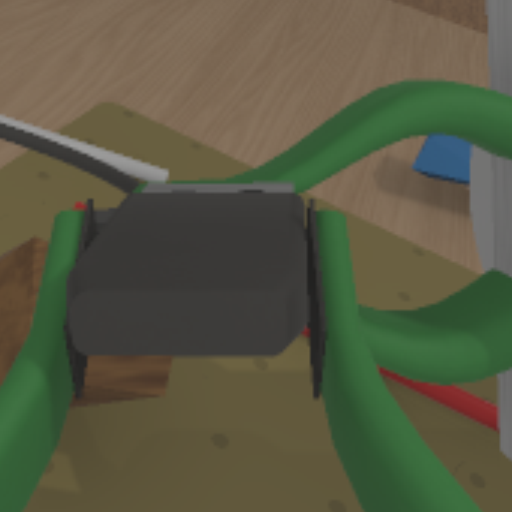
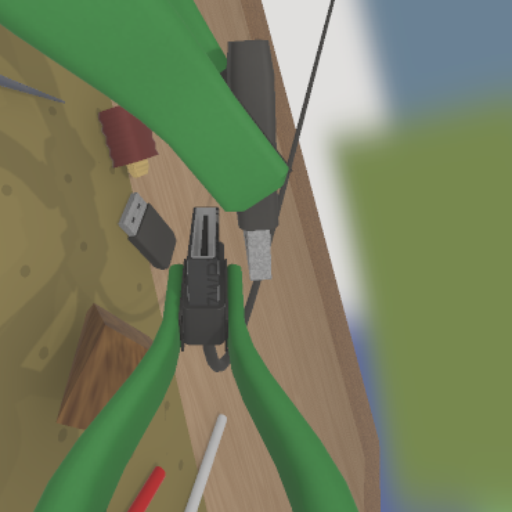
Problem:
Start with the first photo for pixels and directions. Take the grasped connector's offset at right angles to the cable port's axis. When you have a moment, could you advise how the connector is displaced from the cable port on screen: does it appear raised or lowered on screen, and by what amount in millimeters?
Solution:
Raised, 12 mm
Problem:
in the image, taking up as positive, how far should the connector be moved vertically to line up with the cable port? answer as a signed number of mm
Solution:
-12 mm
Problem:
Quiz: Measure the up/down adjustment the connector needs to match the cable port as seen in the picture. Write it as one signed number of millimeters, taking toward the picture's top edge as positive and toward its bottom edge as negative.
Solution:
-12 mm
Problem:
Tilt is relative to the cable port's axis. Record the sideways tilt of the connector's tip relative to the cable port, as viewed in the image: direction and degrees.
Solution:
Right, 4°
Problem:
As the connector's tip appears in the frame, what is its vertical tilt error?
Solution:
Tip tilted up
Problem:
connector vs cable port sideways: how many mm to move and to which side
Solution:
11 mm, left
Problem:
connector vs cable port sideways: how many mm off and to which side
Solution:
11 mm, right
